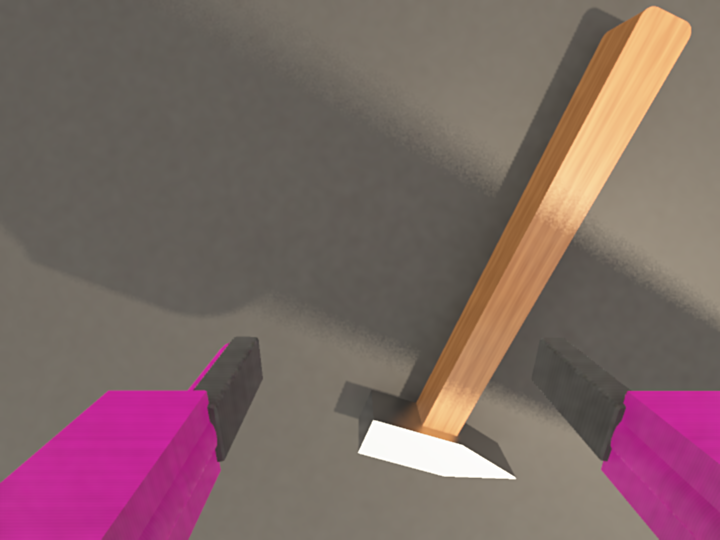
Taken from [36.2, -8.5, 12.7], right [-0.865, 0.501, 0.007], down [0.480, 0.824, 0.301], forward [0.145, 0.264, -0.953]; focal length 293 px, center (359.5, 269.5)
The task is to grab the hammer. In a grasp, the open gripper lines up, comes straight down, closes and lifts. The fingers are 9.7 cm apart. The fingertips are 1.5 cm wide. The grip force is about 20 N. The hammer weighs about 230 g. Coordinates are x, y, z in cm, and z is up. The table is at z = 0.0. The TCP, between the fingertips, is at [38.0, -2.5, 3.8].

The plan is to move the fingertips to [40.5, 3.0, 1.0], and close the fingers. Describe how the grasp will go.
It's held firmly, and lifts cleanly.
